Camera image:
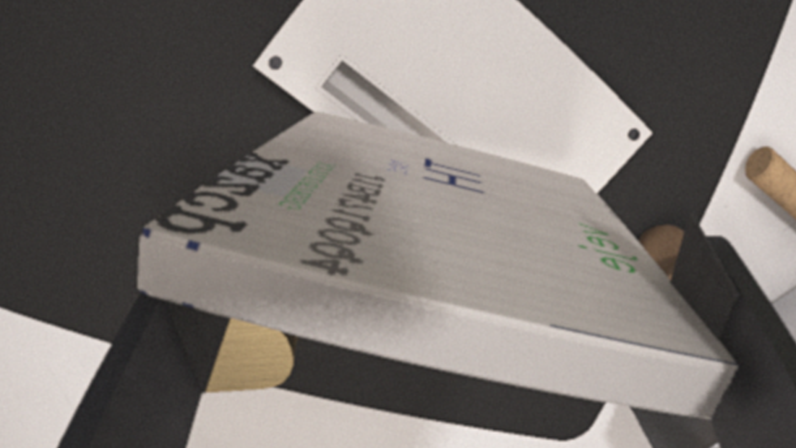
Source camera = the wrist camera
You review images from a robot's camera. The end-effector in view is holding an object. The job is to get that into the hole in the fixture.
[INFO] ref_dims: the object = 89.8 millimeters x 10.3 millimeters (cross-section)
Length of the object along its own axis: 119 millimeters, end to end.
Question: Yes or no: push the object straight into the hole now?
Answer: No. Tilt the object's back end 5° right and 7° to the far side, pivoting on its leading end. Roll it 26° clockwise, as seen from its back end. Shift the object 3.9 mm left and 2.3 mm to the far side. Then slide it straight in.
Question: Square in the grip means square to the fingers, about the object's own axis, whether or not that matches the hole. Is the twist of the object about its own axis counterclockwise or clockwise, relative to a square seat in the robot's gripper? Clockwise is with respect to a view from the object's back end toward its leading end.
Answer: Clockwise
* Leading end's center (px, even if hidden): [448, 158]
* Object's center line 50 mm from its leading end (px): [447, 200]
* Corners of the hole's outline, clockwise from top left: [342, 59], [536, 215], [515, 238], [320, 86]
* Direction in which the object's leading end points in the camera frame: [0.00, -0.34, 0.94]
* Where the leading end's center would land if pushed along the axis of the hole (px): [442, 143]
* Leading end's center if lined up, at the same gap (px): [439, 169]
